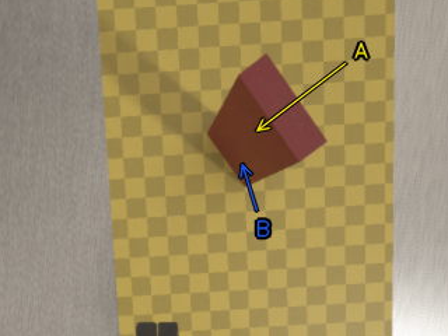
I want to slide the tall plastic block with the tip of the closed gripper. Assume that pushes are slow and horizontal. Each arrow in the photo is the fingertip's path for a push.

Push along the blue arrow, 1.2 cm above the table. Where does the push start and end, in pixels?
From (256, 210) to (242, 165)

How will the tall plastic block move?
It slides along with almost no turn.
